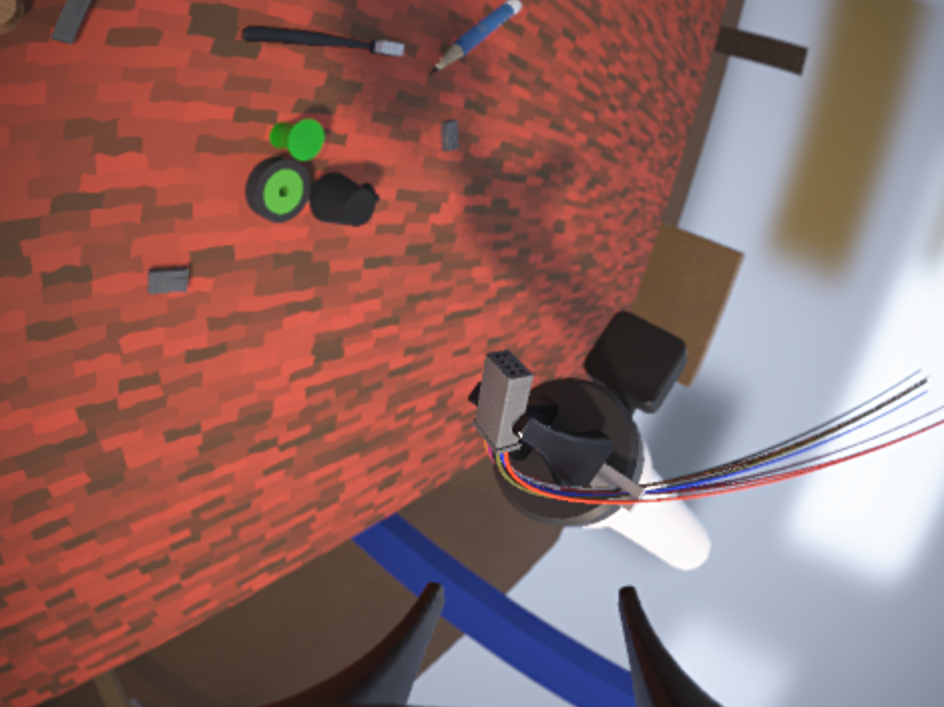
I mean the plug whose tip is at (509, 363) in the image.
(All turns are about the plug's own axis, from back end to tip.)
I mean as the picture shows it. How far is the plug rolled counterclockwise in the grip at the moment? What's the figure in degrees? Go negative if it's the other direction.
-16.2

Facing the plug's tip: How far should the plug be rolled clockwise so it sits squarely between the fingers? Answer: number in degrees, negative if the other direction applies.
-16.2
